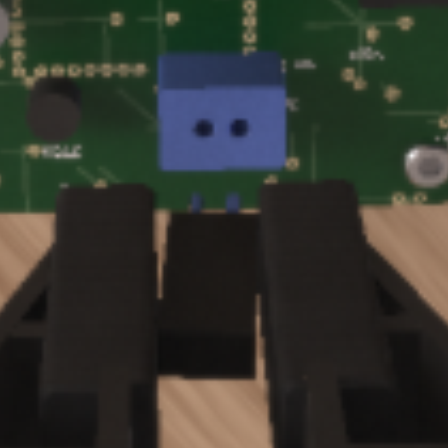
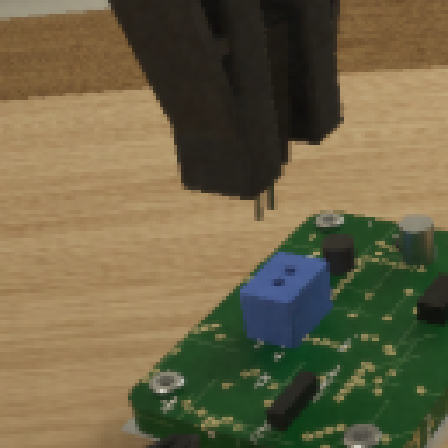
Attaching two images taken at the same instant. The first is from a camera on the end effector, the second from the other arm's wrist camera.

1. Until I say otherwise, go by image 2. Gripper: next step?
Tilt the gripped plug's back end 6 degrees to the left, pivoting on its tip. Shift the gripped plug 1.4 mm to the right and 2.3 mm nearer to the camera. Then slide it straight in.
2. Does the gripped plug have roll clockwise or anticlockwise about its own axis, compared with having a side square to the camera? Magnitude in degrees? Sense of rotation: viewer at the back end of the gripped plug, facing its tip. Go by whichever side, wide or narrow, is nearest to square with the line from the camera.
Hard to tell from this view: somewhere between 40 degrees clockwise and 8 degrees anticlockwise. A closer look or another angle would help.
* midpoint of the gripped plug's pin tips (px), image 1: (215, 200)
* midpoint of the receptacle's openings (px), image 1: (222, 129)
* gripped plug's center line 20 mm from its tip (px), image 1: (209, 296)
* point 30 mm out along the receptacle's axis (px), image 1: (235, 287)
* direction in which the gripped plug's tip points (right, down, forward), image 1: [0.06, -0.39, 0.92]
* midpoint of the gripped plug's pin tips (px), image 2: (264, 213)
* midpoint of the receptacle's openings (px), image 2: (283, 276)
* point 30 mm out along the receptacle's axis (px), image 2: (257, 97)
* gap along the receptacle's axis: 10.1 mm
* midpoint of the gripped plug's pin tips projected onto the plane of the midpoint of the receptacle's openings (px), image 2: (273, 270)
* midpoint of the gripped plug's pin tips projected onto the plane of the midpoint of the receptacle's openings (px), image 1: (212, 151)
